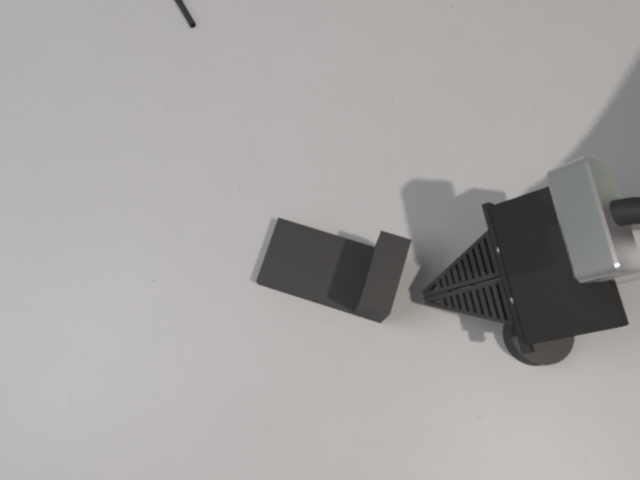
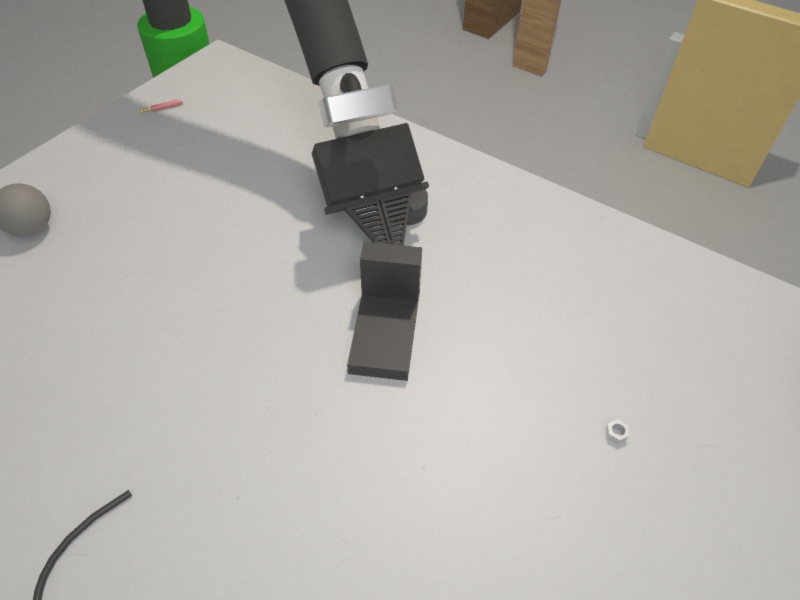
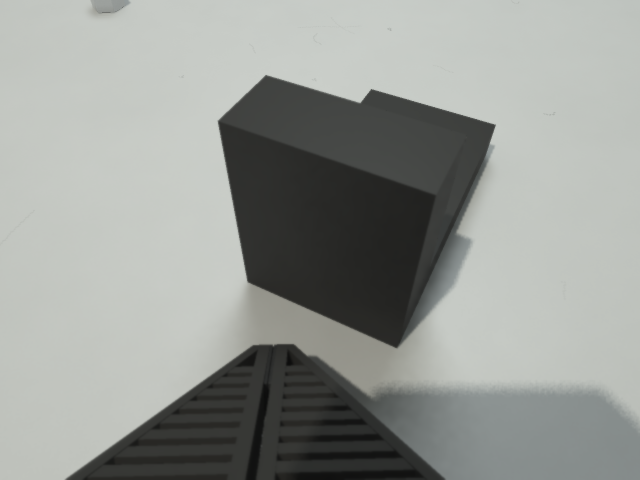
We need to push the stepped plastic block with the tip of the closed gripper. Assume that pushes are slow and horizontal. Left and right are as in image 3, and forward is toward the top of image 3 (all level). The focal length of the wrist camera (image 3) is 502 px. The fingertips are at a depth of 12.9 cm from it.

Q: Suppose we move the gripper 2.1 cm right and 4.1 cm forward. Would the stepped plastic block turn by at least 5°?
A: No.

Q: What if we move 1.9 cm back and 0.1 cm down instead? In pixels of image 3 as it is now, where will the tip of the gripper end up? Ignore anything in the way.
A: [269, 434]

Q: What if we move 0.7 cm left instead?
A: [248, 358]

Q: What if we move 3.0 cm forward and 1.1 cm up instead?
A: [277, 242]

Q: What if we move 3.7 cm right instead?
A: [416, 359]

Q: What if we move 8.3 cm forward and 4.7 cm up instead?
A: [280, 24]
